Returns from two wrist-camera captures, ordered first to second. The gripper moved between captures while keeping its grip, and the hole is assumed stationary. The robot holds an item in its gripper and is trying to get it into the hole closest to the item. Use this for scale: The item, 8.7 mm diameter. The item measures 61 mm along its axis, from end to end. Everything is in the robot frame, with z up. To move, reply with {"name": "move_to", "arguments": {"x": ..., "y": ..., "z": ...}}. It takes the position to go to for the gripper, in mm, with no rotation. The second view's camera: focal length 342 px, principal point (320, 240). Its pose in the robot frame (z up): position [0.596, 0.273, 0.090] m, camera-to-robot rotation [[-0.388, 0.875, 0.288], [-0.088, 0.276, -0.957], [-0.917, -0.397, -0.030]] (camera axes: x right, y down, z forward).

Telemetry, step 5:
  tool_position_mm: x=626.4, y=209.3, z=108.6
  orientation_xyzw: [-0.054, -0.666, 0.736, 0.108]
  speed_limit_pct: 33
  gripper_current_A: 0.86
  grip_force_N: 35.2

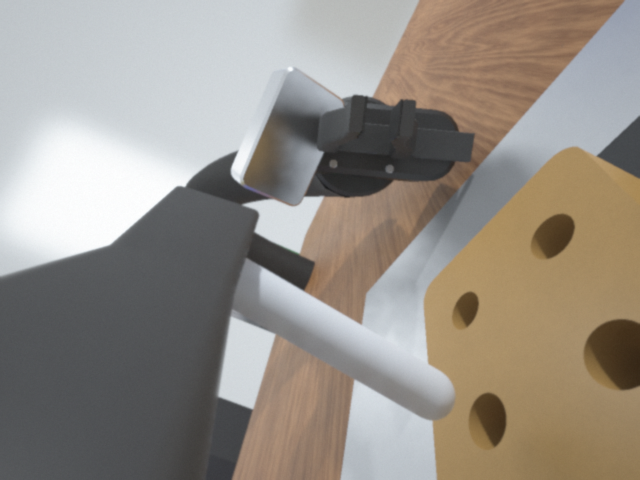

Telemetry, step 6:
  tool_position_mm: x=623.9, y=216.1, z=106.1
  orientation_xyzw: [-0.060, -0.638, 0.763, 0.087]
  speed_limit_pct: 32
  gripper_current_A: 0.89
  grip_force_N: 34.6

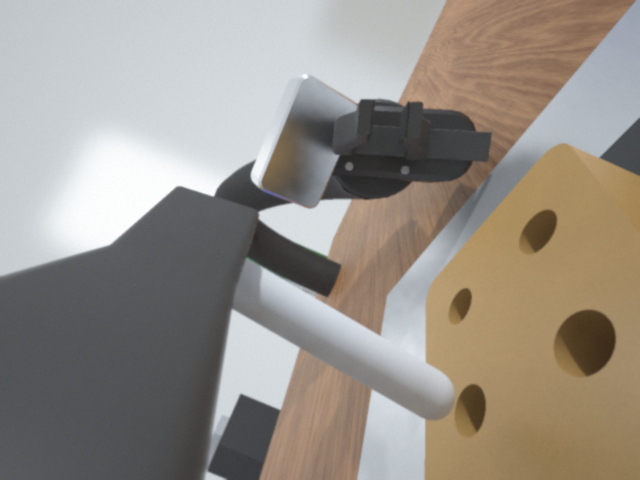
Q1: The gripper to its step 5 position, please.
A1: {"name": "move_to", "arguments": {"x": 626.4, "y": 209.3, "z": 108.6}}
